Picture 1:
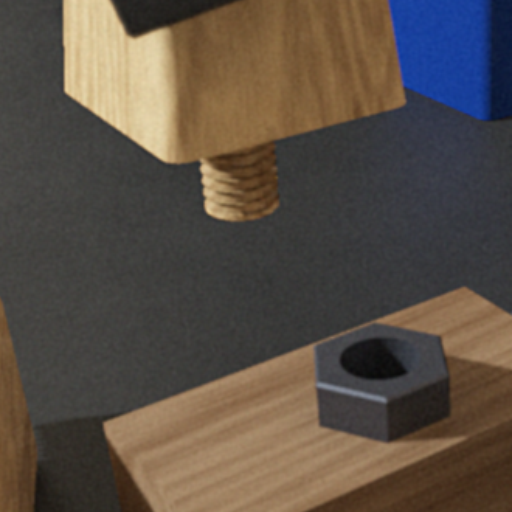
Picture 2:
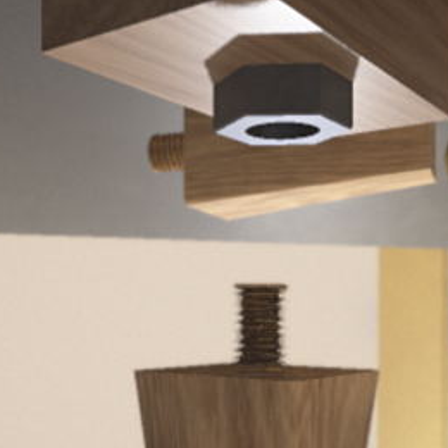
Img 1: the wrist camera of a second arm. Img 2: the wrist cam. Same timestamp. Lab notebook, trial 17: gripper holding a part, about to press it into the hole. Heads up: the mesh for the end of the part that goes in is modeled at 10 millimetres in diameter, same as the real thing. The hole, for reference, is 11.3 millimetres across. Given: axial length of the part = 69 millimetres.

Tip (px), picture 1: (242, 206)
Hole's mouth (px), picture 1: (380, 358)
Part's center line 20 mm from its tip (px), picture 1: (228, 55)
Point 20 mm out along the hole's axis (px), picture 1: (373, 227)
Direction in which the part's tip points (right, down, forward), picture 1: [0.02, 0.84, 0.54]
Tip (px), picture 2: (260, 284)
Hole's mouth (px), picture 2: (282, 131)
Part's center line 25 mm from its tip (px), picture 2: (259, 428)
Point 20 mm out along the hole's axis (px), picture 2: (281, 264)
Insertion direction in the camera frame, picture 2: [0.00, -1.00, -0.01]
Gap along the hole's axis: 22 mm
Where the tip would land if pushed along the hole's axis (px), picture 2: (261, 155)
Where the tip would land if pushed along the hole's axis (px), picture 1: (258, 352)
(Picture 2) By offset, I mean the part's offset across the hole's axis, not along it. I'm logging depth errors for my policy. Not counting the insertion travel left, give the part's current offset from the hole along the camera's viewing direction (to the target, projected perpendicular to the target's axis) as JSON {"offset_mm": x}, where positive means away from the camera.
{"offset_mm": 17}
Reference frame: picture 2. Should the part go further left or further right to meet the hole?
right
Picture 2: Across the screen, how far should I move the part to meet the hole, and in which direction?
3 mm to the right
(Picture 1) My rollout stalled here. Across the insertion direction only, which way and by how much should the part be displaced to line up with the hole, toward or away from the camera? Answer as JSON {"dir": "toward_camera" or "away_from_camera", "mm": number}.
{"dir": "toward_camera", "mm": 4}
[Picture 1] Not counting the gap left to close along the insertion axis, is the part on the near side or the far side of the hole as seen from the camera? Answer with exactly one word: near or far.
far
